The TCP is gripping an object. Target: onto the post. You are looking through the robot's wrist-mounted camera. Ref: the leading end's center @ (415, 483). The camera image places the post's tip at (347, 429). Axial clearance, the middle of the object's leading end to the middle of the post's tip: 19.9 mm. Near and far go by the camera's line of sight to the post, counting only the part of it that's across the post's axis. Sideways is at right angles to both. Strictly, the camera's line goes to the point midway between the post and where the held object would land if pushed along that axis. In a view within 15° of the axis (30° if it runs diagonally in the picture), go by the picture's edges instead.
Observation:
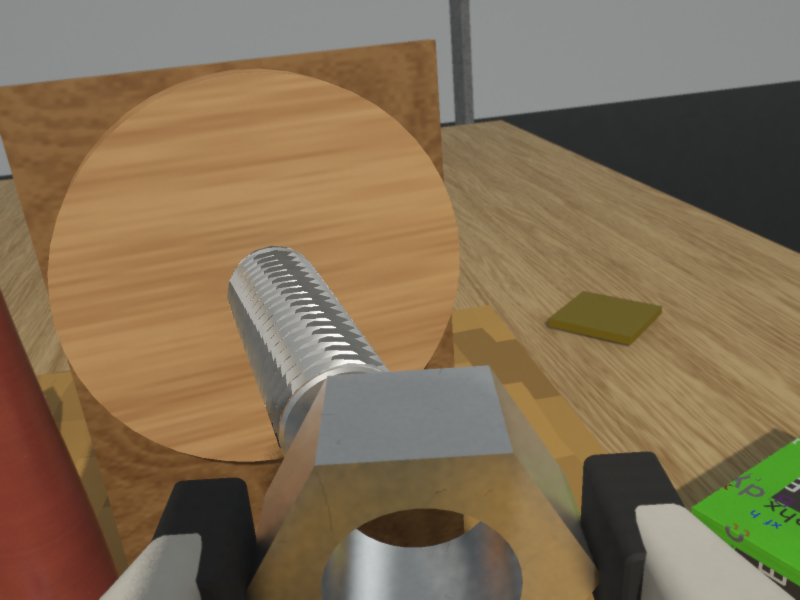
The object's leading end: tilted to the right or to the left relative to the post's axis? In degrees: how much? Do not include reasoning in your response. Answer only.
17.3° right

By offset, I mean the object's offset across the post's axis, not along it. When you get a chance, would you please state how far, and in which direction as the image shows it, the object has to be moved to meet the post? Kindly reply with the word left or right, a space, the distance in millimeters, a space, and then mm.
left 5.2 mm

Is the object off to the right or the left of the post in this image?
The right

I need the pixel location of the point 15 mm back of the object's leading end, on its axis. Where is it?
(420, 556)

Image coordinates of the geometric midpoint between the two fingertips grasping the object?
(417, 518)

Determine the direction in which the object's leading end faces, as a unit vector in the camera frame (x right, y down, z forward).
[-0.02, -0.40, 0.92]

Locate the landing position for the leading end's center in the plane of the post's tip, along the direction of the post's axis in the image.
(375, 417)

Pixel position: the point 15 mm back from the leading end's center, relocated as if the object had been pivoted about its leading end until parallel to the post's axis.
(455, 549)

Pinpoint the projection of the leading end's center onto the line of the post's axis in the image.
(383, 497)

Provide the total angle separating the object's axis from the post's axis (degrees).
18.1
